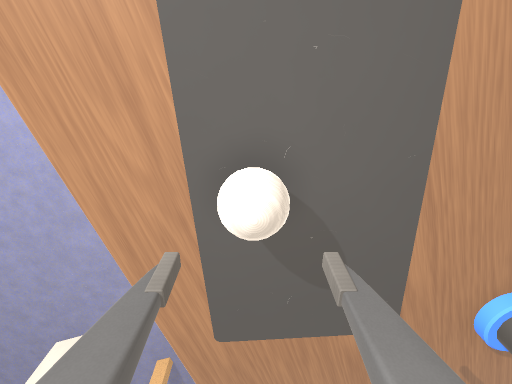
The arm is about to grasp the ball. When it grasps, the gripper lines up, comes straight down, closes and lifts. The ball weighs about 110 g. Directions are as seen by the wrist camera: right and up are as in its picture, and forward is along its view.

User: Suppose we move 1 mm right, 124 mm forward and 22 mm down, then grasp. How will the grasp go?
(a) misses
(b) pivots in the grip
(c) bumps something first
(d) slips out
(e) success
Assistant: a

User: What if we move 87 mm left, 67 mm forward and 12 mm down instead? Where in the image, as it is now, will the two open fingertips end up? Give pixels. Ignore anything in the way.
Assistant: (91, 252) and (187, 252)

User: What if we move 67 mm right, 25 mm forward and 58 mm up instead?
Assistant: (302, 153) and (420, 153)

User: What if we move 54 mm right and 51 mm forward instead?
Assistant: (277, 240) and (380, 240)

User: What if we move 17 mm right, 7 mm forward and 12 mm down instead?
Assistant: (215, 278) and (350, 278)

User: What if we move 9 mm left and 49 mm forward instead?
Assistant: (187, 241) and (291, 241)

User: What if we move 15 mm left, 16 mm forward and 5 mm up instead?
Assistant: (162, 244) and (289, 244)

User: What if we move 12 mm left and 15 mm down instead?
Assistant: (157, 288) and (299, 288)

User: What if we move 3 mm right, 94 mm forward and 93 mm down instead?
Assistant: (215, 338) and (299, 338)
